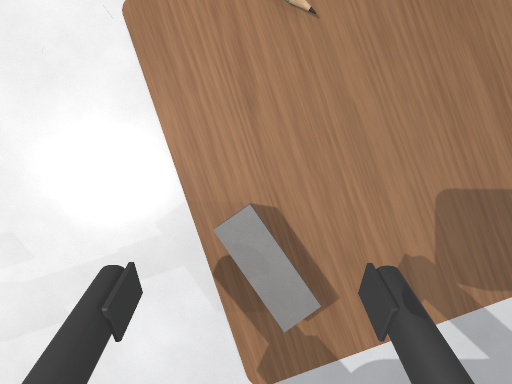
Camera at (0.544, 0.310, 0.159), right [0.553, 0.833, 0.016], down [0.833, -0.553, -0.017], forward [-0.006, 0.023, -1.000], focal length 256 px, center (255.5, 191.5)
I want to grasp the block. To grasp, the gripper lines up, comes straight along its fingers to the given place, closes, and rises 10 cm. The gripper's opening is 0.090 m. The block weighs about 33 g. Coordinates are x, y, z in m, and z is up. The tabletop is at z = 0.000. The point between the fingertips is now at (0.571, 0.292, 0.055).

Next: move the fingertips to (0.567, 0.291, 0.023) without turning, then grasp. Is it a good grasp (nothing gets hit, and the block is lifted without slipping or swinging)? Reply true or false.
false
